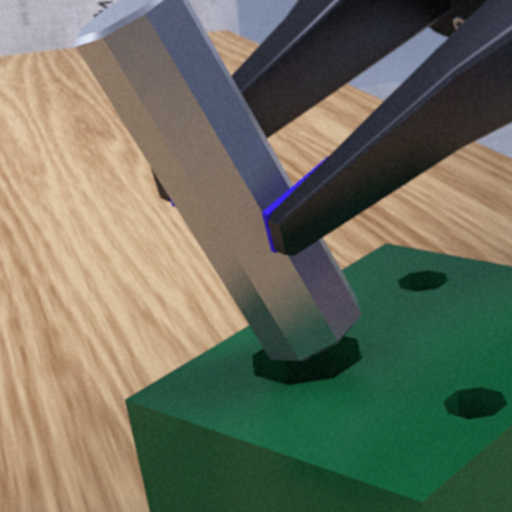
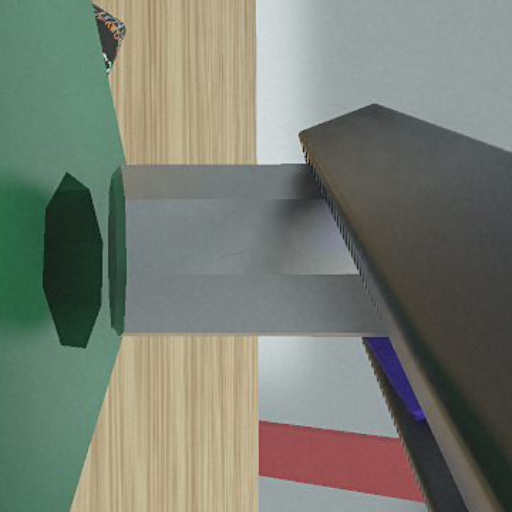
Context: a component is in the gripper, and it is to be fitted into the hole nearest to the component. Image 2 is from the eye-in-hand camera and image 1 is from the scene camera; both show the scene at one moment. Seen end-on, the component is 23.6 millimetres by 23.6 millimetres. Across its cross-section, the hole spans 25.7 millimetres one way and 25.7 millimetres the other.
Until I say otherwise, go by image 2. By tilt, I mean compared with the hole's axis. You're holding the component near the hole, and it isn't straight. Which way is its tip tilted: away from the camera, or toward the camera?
toward
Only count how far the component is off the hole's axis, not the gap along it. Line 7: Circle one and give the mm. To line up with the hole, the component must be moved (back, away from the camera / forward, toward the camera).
Back, away from the camera, 2.9 mm
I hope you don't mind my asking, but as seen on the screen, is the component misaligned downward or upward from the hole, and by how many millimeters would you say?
Upward, 1.2 mm
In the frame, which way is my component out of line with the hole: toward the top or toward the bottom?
top
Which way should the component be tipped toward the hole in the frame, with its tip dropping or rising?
dropping
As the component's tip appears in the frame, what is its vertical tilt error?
Tip tilted up
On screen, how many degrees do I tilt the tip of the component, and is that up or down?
2°, down
